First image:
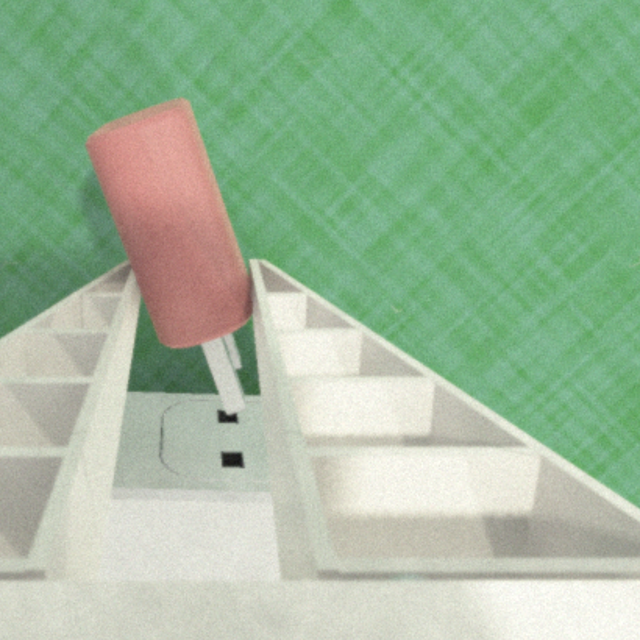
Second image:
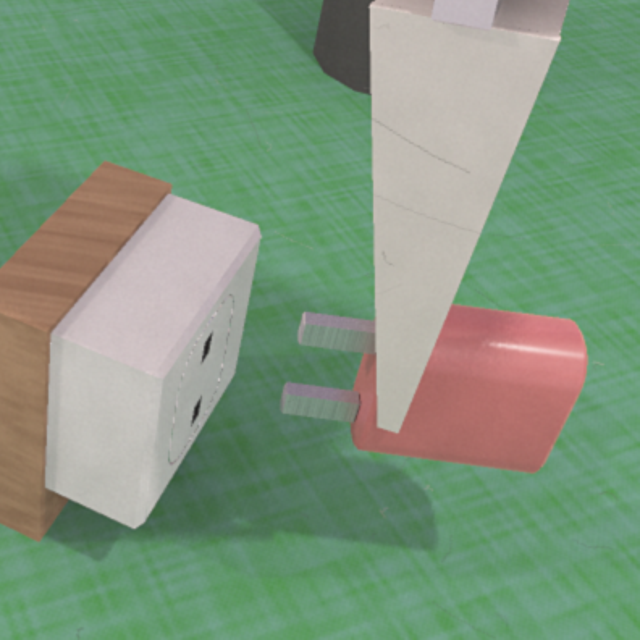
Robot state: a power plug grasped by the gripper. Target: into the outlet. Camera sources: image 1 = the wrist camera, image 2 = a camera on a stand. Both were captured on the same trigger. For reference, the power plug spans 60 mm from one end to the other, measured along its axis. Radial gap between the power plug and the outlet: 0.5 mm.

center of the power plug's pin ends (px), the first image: (234, 385)
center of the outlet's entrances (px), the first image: (229, 436)
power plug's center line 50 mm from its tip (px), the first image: (155, 163)
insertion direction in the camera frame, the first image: [-0.04, 0.96, 0.28]
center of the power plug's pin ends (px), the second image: (291, 363)
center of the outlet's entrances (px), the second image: (201, 380)
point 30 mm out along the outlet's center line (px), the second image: (318, 428)
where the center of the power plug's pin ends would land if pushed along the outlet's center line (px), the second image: (210, 332)
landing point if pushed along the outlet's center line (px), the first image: (229, 469)
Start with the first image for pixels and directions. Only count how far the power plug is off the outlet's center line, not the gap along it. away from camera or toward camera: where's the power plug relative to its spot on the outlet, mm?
toward camera, 15.4 mm
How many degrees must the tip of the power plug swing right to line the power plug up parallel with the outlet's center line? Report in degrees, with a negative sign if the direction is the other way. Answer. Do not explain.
-21
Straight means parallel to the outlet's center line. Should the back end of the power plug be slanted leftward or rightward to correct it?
It should be slanted rightward.
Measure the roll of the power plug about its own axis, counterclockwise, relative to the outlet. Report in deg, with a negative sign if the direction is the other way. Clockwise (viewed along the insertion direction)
-1
